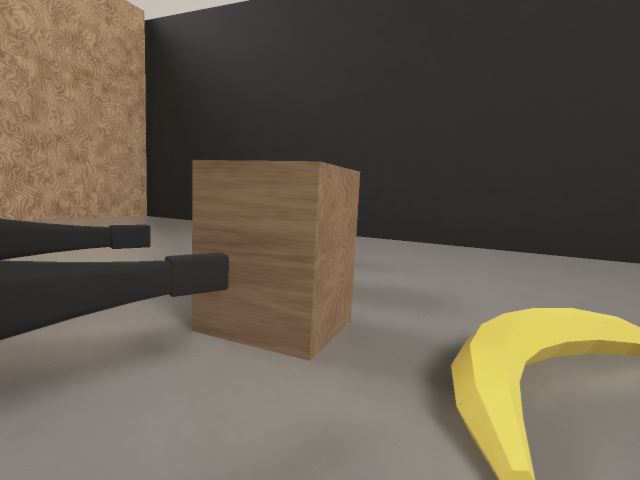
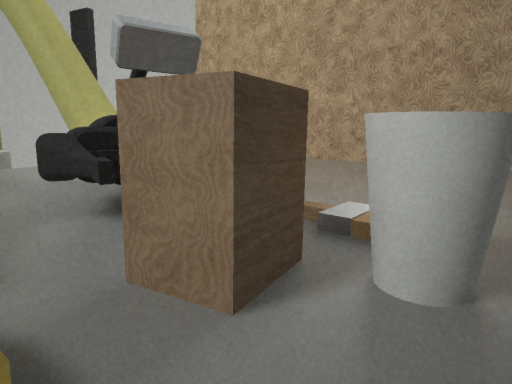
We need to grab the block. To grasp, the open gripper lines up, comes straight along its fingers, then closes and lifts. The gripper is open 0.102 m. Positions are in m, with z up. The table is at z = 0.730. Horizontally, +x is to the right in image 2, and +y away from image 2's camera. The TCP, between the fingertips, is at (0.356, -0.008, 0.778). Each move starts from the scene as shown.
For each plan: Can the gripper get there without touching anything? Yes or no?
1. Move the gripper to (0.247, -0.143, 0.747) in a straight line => No
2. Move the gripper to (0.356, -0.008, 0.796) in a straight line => Yes
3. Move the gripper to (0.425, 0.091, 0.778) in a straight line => Yes
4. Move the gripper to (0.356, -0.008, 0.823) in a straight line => Yes
